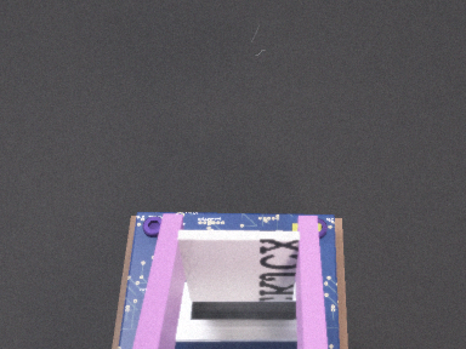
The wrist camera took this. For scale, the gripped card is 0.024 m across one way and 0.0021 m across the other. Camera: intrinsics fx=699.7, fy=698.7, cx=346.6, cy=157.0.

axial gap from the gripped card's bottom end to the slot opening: 6.8 mm
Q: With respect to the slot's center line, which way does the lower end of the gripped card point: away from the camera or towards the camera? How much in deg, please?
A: 0 deg
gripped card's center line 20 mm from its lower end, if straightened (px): (240, 260)
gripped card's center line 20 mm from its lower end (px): (240, 260)
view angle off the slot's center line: 22 deg
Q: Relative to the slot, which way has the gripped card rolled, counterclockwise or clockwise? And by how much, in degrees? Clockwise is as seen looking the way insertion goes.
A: 0 deg
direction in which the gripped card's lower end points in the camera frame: [-0.11, 0.56, 0.82]
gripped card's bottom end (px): (242, 297)
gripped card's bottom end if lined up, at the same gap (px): (245, 299)
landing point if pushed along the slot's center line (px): (242, 308)
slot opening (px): (246, 310)
